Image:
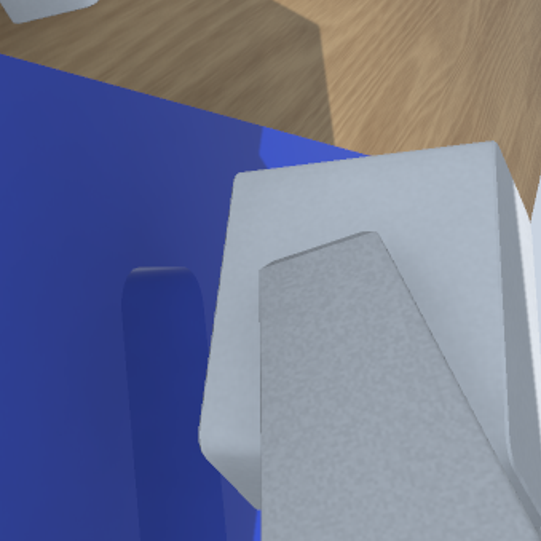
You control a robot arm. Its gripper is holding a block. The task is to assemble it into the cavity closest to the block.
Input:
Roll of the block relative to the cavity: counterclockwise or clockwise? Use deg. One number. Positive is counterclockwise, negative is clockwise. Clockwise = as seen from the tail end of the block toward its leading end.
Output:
-31
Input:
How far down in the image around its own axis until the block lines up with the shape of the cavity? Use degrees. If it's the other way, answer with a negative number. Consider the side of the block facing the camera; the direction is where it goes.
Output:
31
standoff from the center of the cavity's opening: 15.9 mm
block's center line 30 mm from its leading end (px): (495, 323)
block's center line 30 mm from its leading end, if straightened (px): (495, 323)
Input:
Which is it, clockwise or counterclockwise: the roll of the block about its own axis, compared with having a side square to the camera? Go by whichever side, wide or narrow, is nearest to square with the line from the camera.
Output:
clockwise
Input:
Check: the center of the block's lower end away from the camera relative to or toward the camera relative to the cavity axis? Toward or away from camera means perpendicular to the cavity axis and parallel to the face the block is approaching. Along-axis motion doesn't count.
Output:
toward
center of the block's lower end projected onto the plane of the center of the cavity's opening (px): (138, 336)
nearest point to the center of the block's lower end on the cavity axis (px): (284, 435)
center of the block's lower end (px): (246, 332)
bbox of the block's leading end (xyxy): [194, 165, 286, 515]
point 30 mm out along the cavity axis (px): (392, 437)
